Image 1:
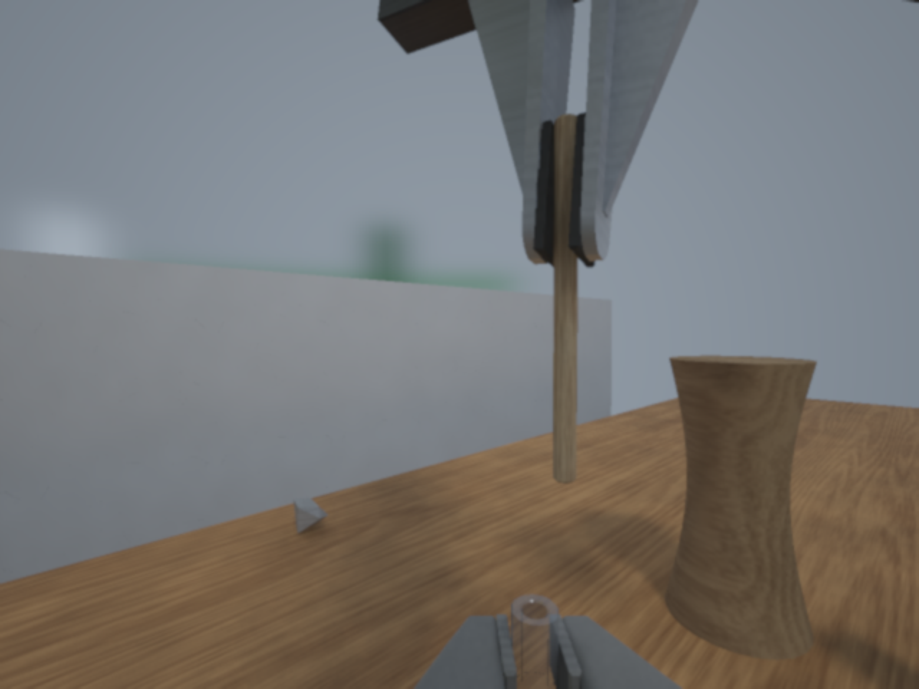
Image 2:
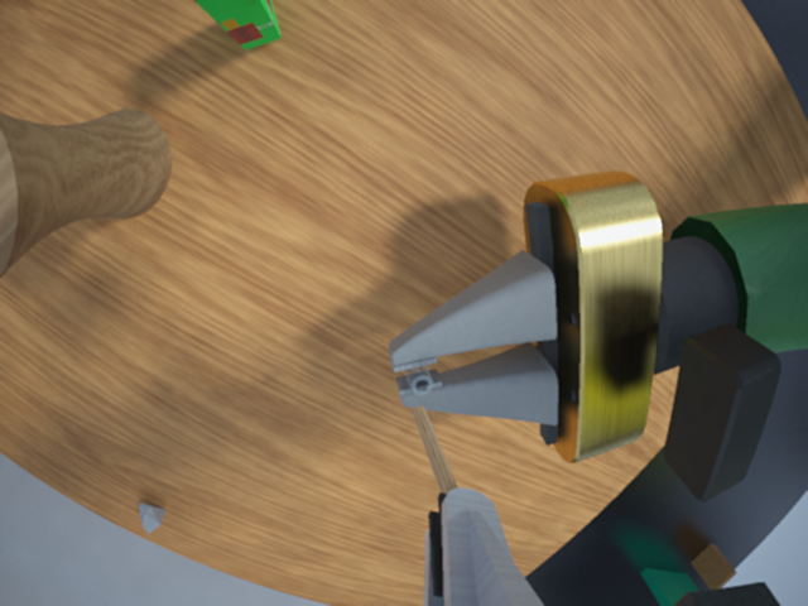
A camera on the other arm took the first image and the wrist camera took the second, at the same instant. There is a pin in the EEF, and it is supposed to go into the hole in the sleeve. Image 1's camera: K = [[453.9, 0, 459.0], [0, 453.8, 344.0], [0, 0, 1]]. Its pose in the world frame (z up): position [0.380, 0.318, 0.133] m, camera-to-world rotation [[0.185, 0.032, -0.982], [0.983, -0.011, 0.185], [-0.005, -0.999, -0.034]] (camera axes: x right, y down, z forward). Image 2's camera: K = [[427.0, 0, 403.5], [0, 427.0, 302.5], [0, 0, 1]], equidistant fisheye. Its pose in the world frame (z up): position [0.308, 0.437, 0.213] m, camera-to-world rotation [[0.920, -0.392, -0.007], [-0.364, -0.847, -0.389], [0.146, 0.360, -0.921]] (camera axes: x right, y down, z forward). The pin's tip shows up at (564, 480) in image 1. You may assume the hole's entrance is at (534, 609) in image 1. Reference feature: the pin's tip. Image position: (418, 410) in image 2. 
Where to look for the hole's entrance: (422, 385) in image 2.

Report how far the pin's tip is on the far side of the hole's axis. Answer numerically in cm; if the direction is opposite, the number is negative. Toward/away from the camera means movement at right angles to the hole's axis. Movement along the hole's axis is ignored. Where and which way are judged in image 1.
+0.66
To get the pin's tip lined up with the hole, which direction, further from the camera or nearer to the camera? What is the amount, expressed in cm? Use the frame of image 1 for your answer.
0.66 cm nearer
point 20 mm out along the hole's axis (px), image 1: (534, 505)
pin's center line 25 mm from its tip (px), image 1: (565, 352)
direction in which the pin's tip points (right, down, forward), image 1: [0.01, 1.00, 0.07]
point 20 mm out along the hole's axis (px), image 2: (435, 416)
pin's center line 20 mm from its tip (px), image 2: (433, 450)
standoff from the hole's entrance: 2.26 cm
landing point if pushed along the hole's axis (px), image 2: (405, 375)
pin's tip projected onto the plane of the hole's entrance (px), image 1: (563, 591)
